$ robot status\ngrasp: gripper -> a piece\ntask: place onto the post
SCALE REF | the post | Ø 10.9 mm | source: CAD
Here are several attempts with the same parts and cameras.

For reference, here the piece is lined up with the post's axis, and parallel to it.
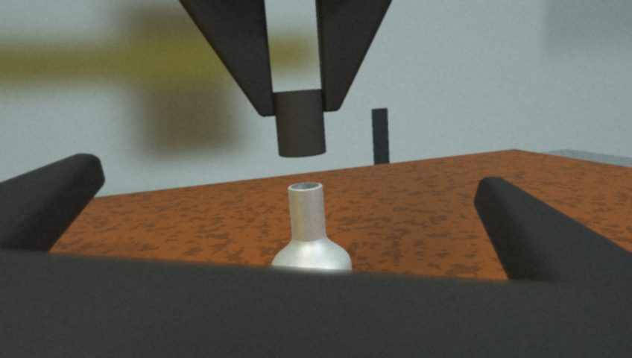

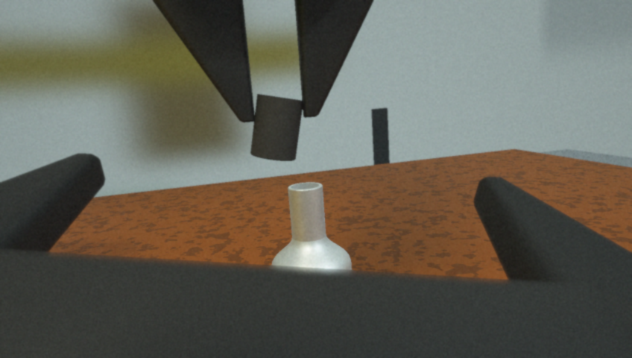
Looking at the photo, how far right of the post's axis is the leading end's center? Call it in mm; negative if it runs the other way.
-9.3
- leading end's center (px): (273, 156)

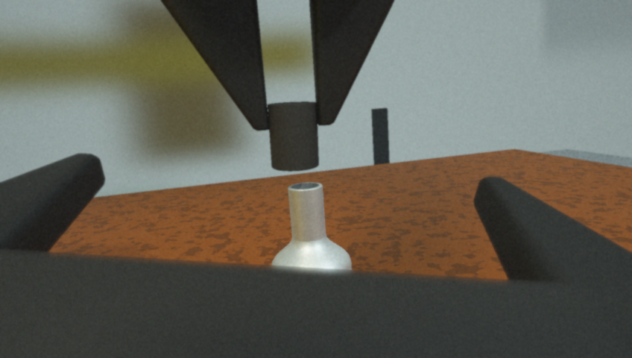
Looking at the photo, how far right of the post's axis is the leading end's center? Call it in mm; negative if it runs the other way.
-2.5
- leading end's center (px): (295, 166)

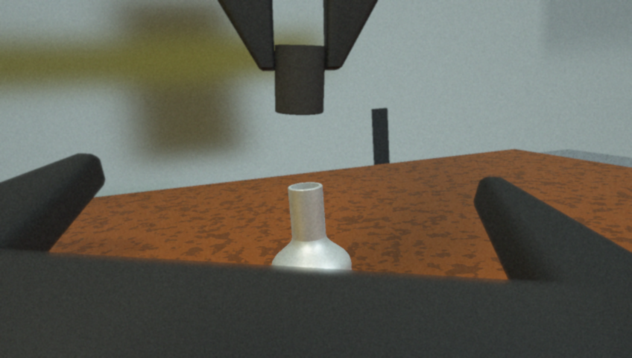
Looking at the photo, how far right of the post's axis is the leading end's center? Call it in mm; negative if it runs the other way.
0.0
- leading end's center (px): (299, 112)

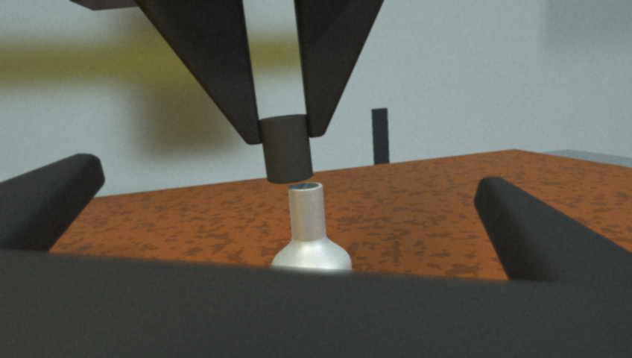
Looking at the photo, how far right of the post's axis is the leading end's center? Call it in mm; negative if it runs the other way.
-4.4
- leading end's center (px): (290, 177)

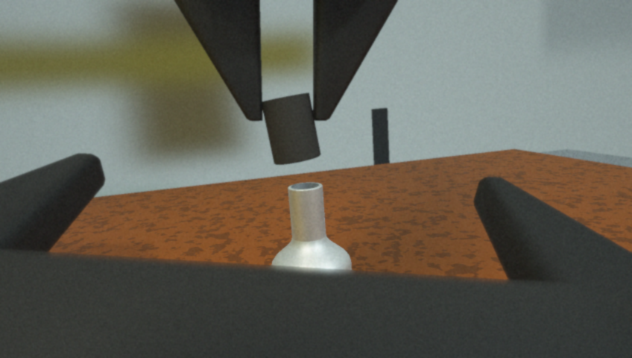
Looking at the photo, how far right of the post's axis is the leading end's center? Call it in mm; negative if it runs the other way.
-1.6
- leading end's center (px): (297, 159)
